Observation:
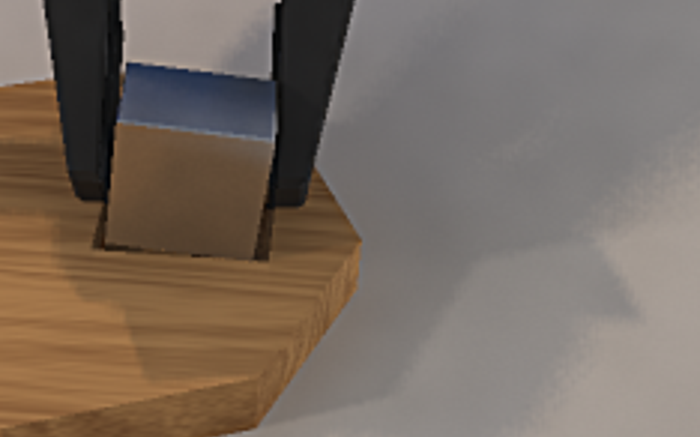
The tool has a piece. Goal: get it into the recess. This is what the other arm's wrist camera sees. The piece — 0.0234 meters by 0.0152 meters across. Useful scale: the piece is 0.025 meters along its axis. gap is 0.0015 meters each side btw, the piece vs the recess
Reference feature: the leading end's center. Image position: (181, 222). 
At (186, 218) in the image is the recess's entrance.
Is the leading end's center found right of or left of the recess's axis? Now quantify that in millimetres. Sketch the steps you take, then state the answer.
Leading end at (181, 222), recess at (186, 218)
Gap along the axis ≈ 2.1 mm
Pushed straight in, it lands at (181, 232)
Its miss has a component of 4.7 px left
Scale that way ≈ 6.12 px/mm
Offset = 4.7 / 6.12 = 0.8 mm
Answer: 0.8 mm left
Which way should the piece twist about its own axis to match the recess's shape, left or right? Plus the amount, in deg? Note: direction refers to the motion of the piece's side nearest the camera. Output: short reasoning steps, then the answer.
Across its leading end, its midline runs from (109, 213) to (253, 231)
Matched to the recess, that would run from (110, 210) to (253, 233)
So it's rolled about 3° right
Answer: 3 degrees left
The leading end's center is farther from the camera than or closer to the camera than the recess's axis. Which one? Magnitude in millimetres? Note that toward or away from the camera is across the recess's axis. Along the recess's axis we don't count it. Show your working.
Leading end at (181, 222), recess at (186, 218)
Gap along the axis ≈ 2.1 mm
Pushed straight in, it lands at (181, 232)
Its miss has a component of 14.6 px closer to the camera
Scale that way ≈ 3.66 px/mm
Offset = 14.6 / 3.66 = 4.0 mm
Answer: 4.0 mm closer
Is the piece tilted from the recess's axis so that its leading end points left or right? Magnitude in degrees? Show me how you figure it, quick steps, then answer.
Leading end at (181, 222)
20 mm back along its center line: (195, 124)
If it were straight, that would be at (181, 116)
The difference has a component of 14.6 px right
At about 6.58 px/mm, that's 14.6 / 6.58 = 2.2 mm
Its tail end leans asin(2.2 / 20) = 6° that way, so its leading end points left
Answer: 6 degrees left
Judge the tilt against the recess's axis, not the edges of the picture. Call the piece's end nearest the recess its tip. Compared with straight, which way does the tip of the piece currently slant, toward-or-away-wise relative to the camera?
Away from the camera
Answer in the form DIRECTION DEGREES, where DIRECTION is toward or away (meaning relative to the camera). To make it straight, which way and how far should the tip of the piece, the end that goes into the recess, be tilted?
toward 5
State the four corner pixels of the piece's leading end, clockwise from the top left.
(114, 183), (254, 200), (251, 263), (104, 245)
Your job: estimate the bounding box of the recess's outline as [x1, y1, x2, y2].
[98, 181, 269, 257]
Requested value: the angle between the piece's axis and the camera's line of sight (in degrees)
49
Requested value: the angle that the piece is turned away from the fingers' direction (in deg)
60
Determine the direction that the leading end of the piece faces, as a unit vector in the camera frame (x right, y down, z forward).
[-0.11, 0.71, 0.69]
